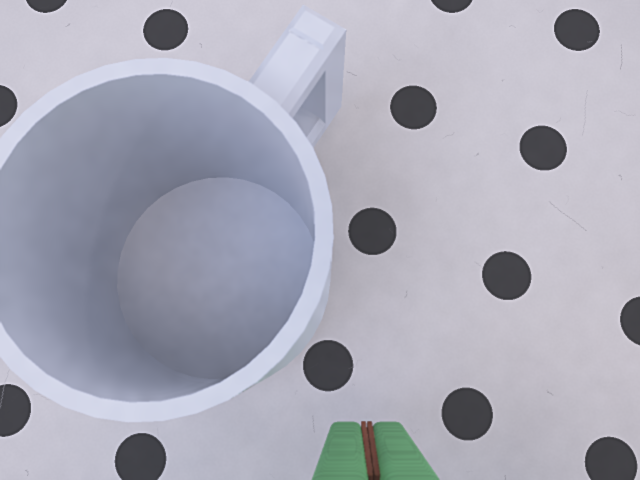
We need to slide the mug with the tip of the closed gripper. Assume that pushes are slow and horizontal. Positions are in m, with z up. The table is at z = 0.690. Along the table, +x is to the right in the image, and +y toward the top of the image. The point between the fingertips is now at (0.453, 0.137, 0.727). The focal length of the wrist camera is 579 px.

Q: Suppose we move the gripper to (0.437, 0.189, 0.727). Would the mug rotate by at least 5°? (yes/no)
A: yes

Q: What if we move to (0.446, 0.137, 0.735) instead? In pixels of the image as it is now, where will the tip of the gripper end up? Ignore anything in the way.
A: (339, 447)

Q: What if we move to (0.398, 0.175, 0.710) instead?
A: (174, 293)

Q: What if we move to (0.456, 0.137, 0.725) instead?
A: (379, 440)
